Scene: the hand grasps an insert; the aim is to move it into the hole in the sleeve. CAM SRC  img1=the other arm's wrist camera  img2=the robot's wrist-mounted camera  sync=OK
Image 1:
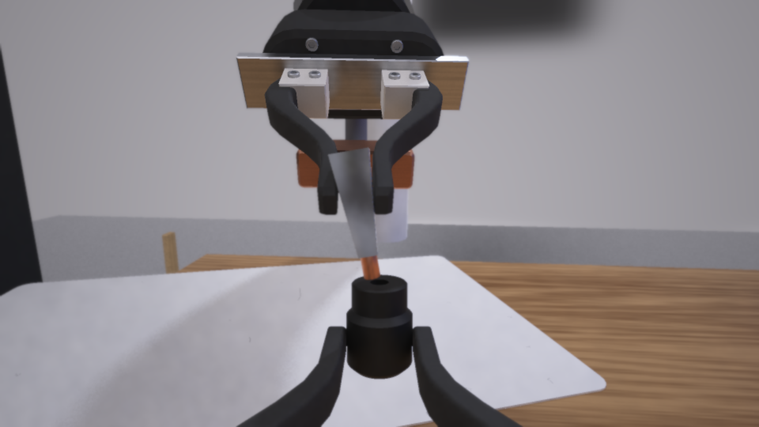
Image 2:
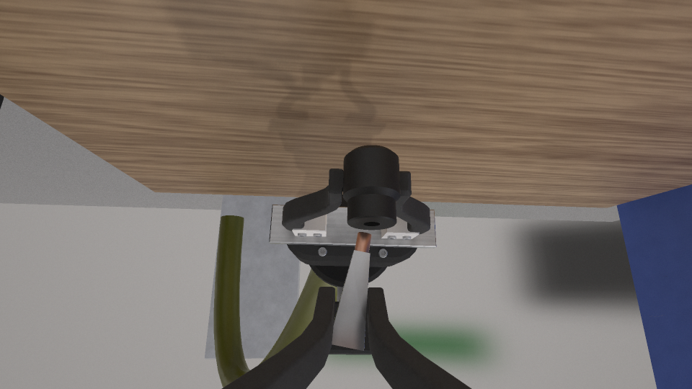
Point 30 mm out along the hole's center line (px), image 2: (372, 326)
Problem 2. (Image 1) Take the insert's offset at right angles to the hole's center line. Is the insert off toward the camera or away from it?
toward
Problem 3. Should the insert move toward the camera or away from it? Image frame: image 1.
away
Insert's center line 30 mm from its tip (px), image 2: (347, 333)
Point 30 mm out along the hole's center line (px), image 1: (379, 172)
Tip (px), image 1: (372, 276)
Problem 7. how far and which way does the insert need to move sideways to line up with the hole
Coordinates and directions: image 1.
1.9 mm right
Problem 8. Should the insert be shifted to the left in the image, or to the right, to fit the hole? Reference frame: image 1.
It should be shifted to the right.
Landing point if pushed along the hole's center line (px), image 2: (364, 226)
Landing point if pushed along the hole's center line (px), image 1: (372, 285)
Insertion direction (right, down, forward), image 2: [0.02, -0.94, 0.35]
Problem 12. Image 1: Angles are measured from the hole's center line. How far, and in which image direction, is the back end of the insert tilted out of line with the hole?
10° to the left
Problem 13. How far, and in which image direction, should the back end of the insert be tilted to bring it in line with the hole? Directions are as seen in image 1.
10° to the right
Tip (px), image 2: (364, 233)
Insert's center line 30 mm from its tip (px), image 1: (352, 164)
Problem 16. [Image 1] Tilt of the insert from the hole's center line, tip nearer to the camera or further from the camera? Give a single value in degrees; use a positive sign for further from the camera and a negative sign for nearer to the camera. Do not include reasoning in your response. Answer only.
+1
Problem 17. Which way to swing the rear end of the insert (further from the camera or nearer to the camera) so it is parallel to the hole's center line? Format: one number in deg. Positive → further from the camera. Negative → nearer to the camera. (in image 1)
+1
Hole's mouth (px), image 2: (371, 224)
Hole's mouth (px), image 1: (379, 282)
